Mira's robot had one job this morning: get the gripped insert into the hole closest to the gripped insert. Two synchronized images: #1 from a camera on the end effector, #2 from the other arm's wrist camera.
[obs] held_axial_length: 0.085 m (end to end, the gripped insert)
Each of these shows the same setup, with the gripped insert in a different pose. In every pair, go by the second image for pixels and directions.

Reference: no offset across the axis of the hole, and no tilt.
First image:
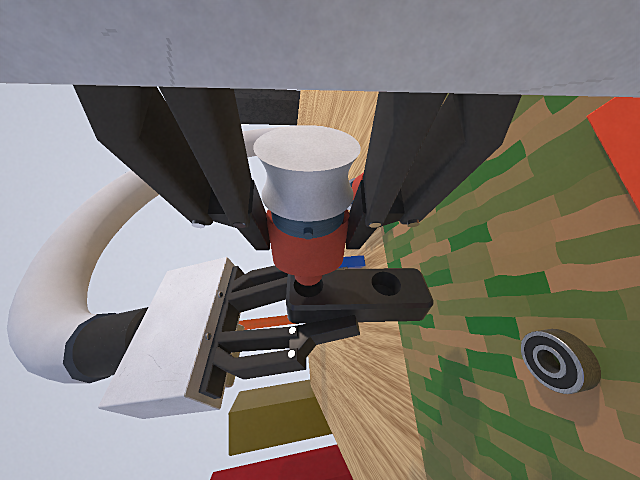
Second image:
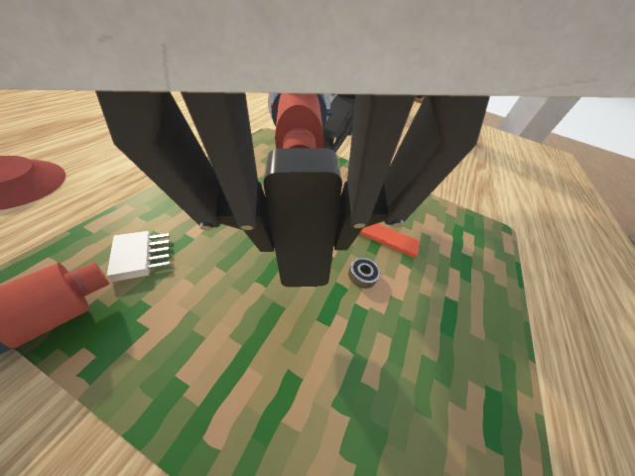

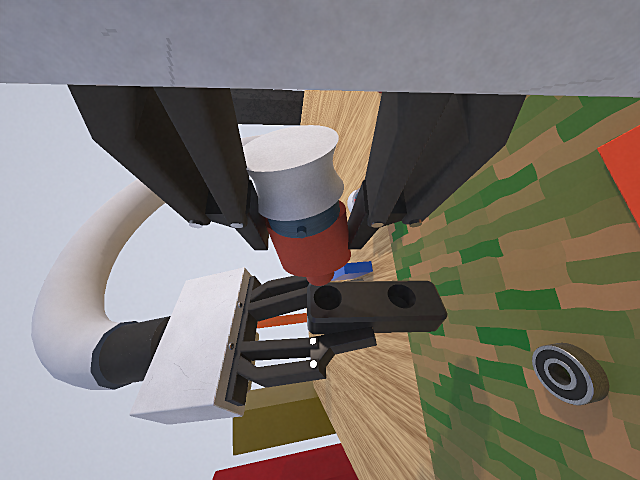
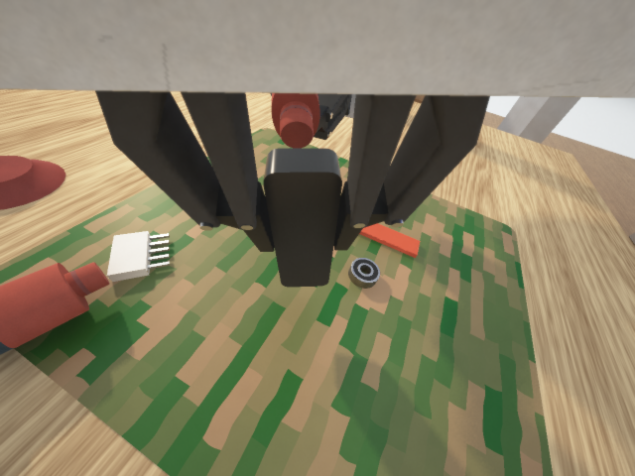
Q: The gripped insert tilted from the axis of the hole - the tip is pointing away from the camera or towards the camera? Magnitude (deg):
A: Away, 11 degrees
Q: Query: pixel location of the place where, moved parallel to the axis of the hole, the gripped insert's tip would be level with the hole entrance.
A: (296, 162)
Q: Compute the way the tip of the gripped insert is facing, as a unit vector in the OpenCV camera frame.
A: [0.07, 0.88, -0.46]
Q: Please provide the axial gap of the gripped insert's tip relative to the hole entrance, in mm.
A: 24.3 mm

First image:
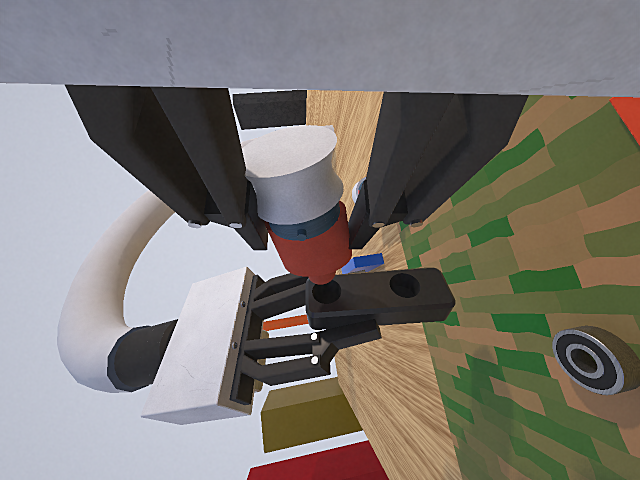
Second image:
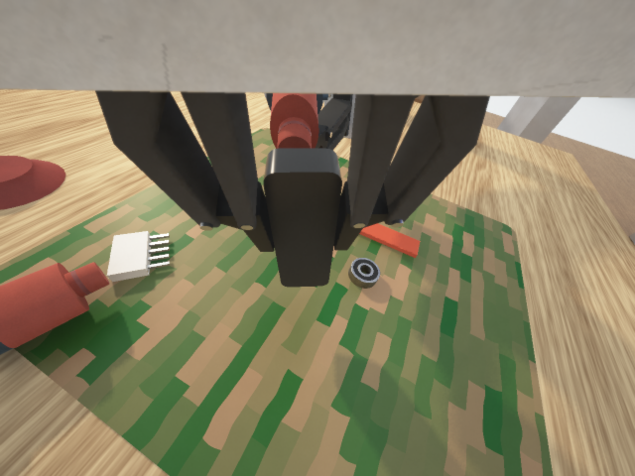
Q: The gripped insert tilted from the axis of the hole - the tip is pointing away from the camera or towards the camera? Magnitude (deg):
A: Away, 6 degrees
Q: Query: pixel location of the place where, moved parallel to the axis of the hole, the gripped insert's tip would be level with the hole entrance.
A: (294, 169)
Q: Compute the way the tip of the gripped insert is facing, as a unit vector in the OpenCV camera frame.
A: [0.04, 0.84, -0.53]
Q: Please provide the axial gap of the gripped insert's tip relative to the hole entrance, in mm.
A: 16.5 mm

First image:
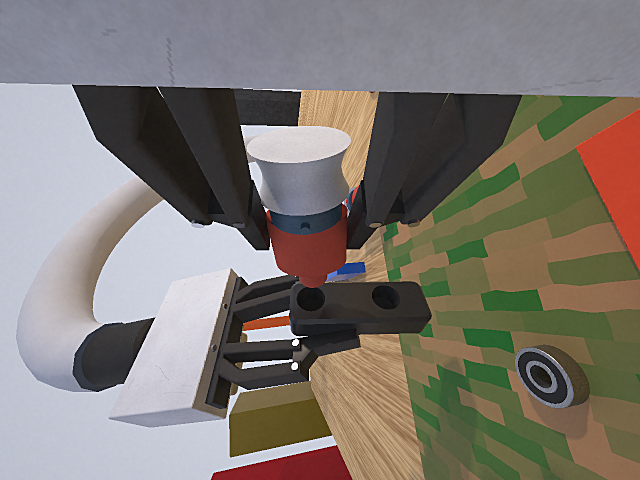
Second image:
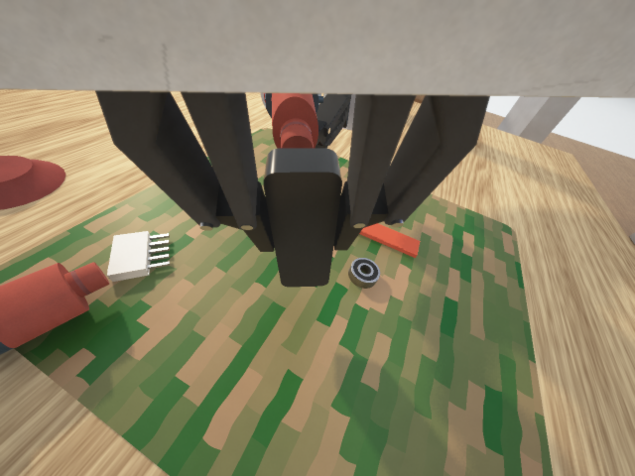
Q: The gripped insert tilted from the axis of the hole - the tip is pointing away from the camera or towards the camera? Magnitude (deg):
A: Away, 4 degrees
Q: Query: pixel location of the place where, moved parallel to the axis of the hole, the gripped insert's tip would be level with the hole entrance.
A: (297, 175)
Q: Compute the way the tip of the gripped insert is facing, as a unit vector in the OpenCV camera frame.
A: [0.11, 0.82, -0.56]
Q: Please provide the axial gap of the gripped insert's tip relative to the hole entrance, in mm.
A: 22.8 mm
